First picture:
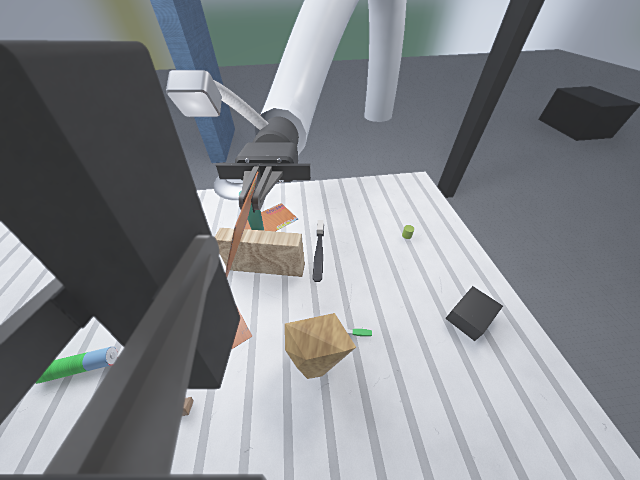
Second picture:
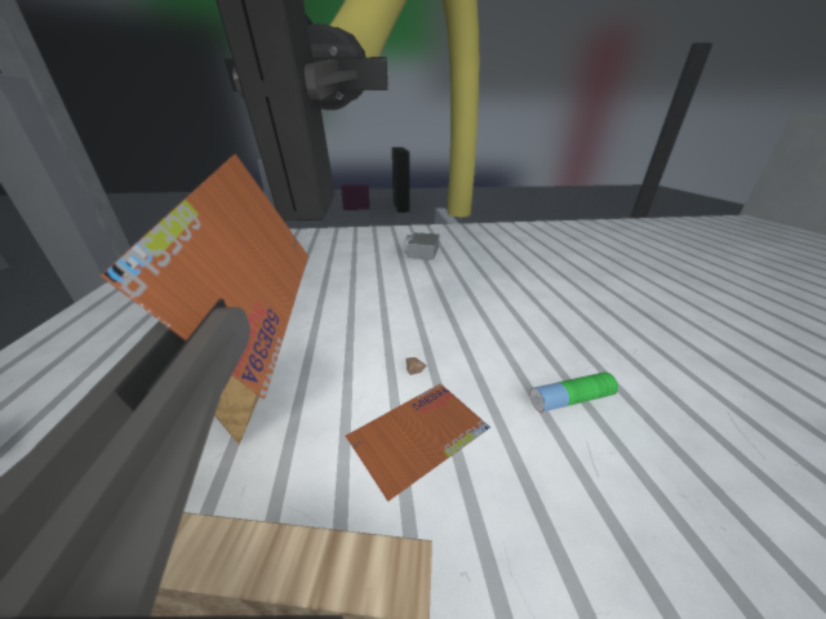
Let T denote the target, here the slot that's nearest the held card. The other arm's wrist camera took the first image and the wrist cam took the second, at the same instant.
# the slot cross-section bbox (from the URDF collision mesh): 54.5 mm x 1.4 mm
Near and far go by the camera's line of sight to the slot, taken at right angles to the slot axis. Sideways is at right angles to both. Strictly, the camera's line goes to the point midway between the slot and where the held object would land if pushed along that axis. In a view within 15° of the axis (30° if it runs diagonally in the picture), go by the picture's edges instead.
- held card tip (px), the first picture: [228, 260]
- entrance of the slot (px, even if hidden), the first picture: [206, 279]
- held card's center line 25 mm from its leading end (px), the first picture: [237, 237]
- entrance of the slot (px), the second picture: [282, 160]
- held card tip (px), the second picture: [275, 211]
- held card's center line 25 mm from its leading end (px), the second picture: [261, 237]
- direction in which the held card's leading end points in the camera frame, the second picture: [-0.08, -0.67, 0.74]
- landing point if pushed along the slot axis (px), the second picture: [292, 189]
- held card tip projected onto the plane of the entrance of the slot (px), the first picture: [212, 298]

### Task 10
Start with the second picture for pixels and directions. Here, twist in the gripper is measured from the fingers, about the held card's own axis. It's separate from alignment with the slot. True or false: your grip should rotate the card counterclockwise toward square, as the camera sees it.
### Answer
False

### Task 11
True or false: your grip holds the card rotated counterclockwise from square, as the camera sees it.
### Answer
True

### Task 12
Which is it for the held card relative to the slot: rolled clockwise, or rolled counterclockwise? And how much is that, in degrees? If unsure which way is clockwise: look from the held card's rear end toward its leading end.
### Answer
20.4 degrees counterclockwise

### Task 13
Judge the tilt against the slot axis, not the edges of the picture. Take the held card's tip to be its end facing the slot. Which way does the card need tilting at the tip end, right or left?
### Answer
Right

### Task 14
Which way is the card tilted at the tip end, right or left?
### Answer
Left

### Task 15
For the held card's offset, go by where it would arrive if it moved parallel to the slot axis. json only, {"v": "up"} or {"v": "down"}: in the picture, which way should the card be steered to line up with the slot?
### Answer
{"v": "up"}

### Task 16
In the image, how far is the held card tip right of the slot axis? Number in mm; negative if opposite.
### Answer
1.4

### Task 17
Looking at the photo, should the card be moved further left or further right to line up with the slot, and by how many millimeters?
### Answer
Further left, 1.4 mm

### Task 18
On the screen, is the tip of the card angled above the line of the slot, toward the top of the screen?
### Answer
Yes

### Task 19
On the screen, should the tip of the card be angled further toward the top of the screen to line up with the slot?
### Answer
No

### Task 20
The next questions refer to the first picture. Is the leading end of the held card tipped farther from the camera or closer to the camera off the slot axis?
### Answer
closer

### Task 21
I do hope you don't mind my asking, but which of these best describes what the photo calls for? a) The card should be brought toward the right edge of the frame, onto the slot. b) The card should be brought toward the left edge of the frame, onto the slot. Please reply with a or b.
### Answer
b
